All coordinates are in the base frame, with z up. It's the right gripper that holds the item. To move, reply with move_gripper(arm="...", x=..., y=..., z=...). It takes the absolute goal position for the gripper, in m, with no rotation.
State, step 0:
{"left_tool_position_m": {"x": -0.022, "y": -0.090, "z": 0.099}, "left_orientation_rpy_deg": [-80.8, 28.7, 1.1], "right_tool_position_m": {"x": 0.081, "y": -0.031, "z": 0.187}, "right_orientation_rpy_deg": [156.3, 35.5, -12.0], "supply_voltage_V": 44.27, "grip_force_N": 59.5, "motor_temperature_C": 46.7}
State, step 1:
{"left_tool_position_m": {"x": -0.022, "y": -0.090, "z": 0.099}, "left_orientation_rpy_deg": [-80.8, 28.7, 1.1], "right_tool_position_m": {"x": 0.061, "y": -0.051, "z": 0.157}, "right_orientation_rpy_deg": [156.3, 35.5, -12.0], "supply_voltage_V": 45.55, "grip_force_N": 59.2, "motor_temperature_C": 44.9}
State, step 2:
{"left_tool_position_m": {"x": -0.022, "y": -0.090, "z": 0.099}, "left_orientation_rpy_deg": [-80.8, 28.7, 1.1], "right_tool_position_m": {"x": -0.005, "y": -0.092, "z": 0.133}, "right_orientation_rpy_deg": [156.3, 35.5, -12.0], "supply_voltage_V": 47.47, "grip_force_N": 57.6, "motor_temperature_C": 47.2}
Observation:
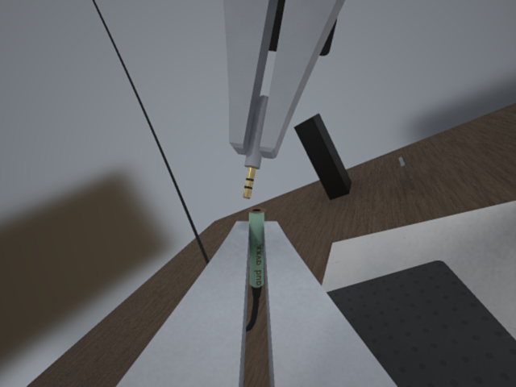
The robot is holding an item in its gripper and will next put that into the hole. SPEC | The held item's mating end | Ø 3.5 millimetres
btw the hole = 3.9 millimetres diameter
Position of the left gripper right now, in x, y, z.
{"x": -0.022, "y": -0.090, "z": 0.099}

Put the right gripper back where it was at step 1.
move_gripper(arm="right", x=0.061, y=-0.051, z=0.157)

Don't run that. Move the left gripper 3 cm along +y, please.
move_gripper(arm="left", x=-0.022, y=-0.060, z=0.099)
